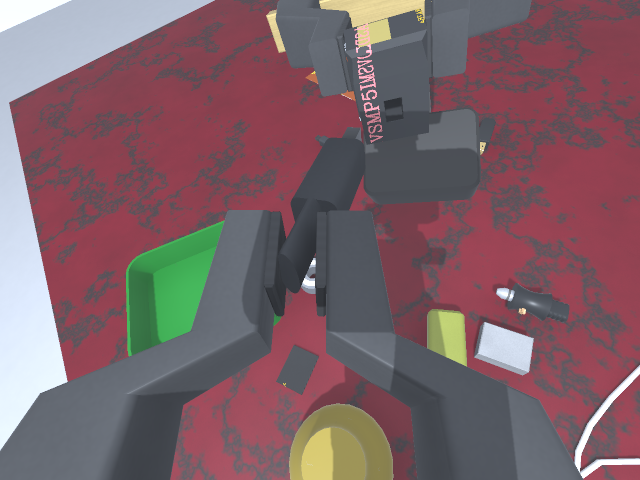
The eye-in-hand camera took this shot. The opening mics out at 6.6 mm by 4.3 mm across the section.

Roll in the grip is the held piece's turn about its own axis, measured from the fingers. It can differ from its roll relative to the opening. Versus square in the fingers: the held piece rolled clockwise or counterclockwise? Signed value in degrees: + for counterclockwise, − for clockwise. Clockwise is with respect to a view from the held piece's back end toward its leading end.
7
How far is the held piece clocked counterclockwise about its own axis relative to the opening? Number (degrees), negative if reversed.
-6
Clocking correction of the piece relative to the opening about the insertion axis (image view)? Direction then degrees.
CCW 6 deg
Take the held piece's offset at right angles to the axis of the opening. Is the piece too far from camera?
Yes
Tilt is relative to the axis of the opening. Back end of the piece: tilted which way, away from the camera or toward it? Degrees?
Toward the camera, 14°
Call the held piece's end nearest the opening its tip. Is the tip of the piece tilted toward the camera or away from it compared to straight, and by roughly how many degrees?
Away from the camera, 14°
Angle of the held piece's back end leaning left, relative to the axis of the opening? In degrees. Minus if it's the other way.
15
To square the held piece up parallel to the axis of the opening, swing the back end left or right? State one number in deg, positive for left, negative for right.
-15
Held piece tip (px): (354, 136)
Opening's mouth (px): (393, 110)
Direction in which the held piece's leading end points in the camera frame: [0.31, -0.71, 0.63]
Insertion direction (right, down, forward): [0.01, -0.85, 0.52]
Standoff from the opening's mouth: 1.2 mm
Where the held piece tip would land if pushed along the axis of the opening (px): (354, 133)
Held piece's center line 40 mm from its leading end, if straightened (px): (362, 269)
